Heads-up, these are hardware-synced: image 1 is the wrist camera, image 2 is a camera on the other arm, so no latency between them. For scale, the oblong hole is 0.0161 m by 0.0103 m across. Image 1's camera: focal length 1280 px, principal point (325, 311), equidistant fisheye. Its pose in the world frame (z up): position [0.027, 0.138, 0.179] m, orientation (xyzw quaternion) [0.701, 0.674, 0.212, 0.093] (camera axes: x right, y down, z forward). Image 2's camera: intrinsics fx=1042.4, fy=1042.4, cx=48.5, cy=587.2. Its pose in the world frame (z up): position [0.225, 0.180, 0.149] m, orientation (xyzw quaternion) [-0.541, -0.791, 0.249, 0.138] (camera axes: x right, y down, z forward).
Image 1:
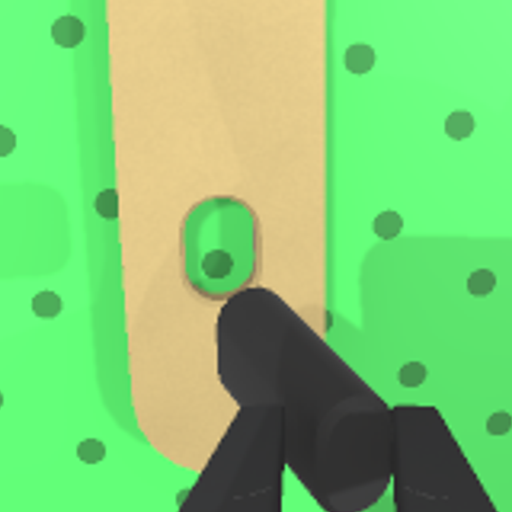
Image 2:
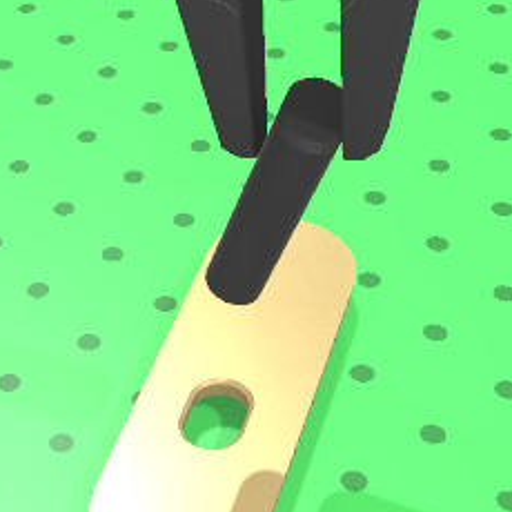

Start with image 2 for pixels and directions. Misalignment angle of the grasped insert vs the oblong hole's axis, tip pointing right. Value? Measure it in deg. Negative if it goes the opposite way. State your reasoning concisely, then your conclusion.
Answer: Tip at (236, 274)
30 mm back along its center line: (316, 112)
If it were straight, that would be at (259, 92)
The difference has a component of 58.8 px right
At about 7.79 px/mm, that's 58.8 / 7.79 = 7.5 mm
Its tail end leans asin(7.5 / 30) = 14° that way, so its tip points left
So: -14
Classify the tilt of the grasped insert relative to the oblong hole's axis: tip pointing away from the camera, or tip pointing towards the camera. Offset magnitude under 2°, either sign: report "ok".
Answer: away
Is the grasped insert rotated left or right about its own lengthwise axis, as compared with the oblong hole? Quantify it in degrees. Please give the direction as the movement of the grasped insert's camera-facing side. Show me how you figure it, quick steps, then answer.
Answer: Across its tip, its midline runs from (216, 264) to (257, 283)
Matched to the oblong hole, that would run from (216, 264) to (257, 283)
So it's rolled about 0°
So: 0°
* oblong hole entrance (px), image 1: (221, 252)
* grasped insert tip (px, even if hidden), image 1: (248, 339)
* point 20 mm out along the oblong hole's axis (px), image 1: (235, 309)
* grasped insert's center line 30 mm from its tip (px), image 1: (356, 459)
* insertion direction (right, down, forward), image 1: [-0.17, -0.42, 0.89]
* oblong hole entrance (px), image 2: (216, 413)
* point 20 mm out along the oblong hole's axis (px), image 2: (226, 329)
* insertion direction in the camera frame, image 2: [0.05, 0.54, 0.84]
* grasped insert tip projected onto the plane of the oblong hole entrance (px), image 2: (219, 410)
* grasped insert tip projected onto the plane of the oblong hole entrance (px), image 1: (223, 246)
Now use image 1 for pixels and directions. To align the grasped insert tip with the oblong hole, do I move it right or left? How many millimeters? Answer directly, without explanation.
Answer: left, 0.6 mm
